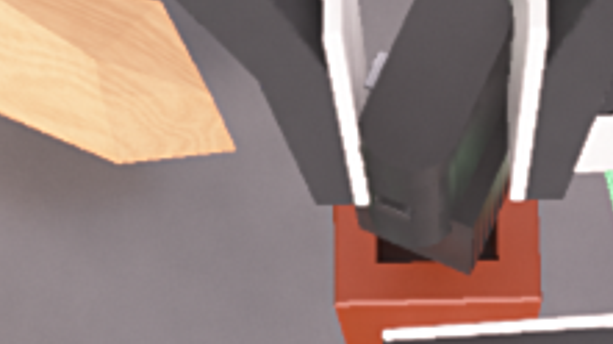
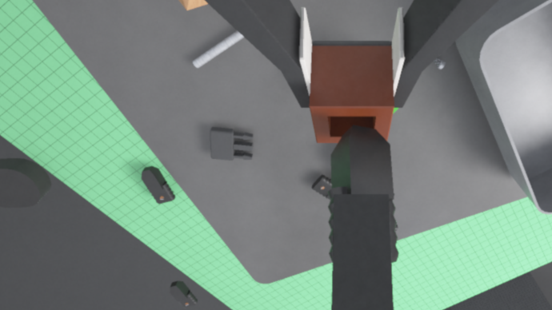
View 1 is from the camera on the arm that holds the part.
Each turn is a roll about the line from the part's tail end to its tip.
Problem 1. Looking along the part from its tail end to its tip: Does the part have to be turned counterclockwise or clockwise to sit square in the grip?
counterclockwise

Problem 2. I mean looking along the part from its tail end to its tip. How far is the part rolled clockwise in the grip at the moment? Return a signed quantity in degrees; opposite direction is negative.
+25

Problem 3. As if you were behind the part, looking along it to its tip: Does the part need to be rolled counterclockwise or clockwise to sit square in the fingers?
counterclockwise
